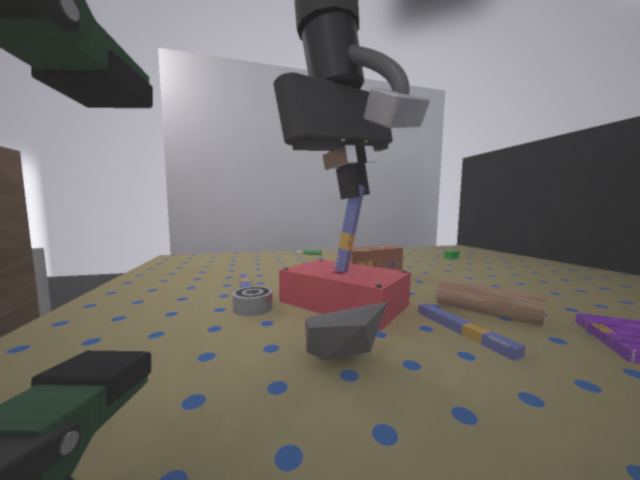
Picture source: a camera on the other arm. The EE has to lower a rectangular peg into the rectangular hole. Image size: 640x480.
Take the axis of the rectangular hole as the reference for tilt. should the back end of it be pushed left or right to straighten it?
left

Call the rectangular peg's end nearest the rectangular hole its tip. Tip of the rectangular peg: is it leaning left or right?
Left.

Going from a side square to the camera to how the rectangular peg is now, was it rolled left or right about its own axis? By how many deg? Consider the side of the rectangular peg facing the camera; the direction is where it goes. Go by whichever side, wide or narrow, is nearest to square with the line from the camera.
Unclear from this view: probably between 34° left and 8° right. A closer look or another angle would help.

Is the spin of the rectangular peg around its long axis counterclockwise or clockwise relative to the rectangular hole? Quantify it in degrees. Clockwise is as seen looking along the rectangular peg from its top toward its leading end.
Hard to tell from this view: somewhere between 19° clockwise and 22° counterclockwise. A closer look or another angle would help.

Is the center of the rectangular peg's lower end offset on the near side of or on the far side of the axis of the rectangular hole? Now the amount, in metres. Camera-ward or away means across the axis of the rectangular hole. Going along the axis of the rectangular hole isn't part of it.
Hard to tell from this view: probably between 0.0070 m to the near side and 0.0120 m to the far side. A closer look or another angle would help.

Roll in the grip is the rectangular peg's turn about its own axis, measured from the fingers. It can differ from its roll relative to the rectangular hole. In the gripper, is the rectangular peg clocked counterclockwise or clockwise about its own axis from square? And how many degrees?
Can't tell exactly from this view: somewhere between 16° clockwise and 26° counterclockwise. I'd look again from closer, or from another side.
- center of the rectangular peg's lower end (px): (340, 270)
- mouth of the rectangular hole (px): (338, 272)
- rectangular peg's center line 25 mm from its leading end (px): (345, 247)
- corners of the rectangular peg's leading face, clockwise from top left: (334, 269), (338, 268), (347, 271), (343, 272)
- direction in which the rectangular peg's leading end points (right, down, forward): [-0.18, 0.97, 0.13]
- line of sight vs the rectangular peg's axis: 77°
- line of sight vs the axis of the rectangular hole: 76°
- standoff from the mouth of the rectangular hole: 0.0014 m
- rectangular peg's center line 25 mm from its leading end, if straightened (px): (341, 247)
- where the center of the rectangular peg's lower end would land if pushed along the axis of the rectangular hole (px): (340, 271)
